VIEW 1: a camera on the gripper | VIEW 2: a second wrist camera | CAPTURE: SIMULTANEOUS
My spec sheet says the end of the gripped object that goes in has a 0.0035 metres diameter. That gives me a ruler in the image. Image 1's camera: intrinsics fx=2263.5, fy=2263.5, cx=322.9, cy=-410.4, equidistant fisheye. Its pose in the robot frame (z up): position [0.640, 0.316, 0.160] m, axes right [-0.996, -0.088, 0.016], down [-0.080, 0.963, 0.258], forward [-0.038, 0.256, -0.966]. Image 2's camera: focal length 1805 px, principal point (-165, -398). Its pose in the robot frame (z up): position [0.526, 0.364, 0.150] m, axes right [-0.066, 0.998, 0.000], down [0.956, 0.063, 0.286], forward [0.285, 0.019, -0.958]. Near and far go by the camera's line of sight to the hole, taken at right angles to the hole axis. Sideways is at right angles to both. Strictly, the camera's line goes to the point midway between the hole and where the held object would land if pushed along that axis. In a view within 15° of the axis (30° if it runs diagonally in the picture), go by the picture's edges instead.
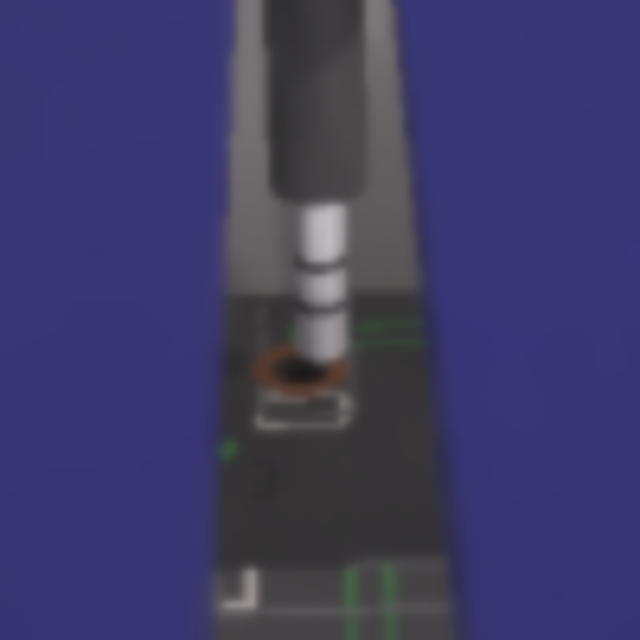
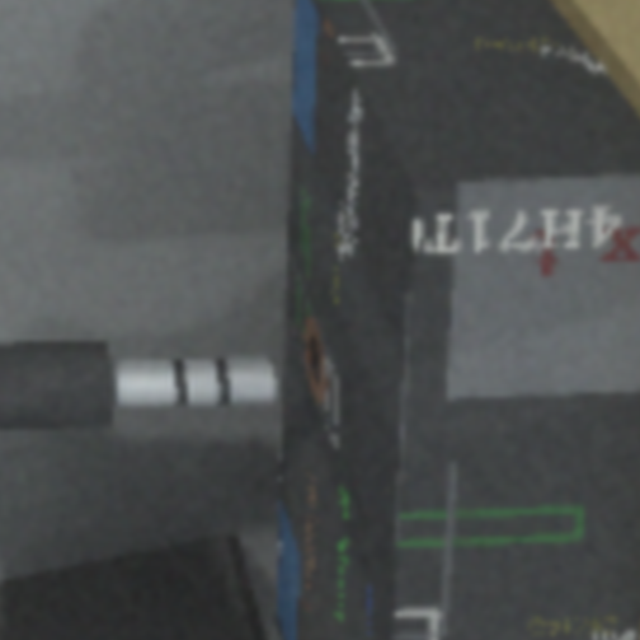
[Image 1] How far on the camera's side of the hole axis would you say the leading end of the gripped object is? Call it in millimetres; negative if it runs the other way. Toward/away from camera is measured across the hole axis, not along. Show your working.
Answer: Image 1: tip at (322, 353), hole at (300, 369)
Image 2: tip at (276, 380), hole at (315, 359)
Let g be the gap along the axis, d the offset away from image 1's camera, and s the offset to the right in image 1
s ≈ 1.6 mm
In image 1 it looks 1.1 mm out along the axis: 0.82 g + 0.57 d = 1.1
In image 2 it looks 1.5 mm across the axis (down is positive): -0.64 d - 0.77 s = 1.5
Solving: g = 4.3 mm, d = -4.3 mm
Answer: 4.3
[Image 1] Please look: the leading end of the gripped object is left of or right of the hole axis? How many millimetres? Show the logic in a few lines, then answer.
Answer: Tip at (322, 353), hole at (300, 369)
Gap along the axis ≈ 4.3 mm
Pushed straight in, it lands at (324, 402)
Its miss has a component of 22.4 px right
Scale that way ≈ 13.78 px/mm
Offset = 22.4 / 13.78 = 1.6 mm
Answer: Right, 1.6 mm
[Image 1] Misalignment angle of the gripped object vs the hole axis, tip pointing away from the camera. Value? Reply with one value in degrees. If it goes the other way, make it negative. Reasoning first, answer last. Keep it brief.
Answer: If it were straight, the gripped object would be seen about 56° from end-on
It's seen about 57° from end-on
Its tail end leans 57 - 56 = 1° away from the camera, so its tip points towards the camera
Answer: -1
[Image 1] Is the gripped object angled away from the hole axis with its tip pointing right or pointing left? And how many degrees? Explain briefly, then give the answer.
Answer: Tip at (322, 353)
20 mm back along its center line: (316, 105)
If it were straight, that would be at (315, 108)
The difference has a component of 1.1 px right
At about 14.9 px/mm, that's 1.1 / 14.9 = 0.1 mm
Its tail end leans asin(0.1 / 20) = 0° that way
Answer: 0°
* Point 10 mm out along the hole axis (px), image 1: (296, 256)
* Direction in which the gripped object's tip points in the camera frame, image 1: [0.02, 0.97, 0.24]
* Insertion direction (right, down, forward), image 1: [0.02, 0.97, 0.26]
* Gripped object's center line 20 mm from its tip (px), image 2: (36, 385)
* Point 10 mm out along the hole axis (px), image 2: (199, 364)
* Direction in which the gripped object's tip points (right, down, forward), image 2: [1.00, -0.03, -0.03]
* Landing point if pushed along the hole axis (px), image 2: (328, 378)
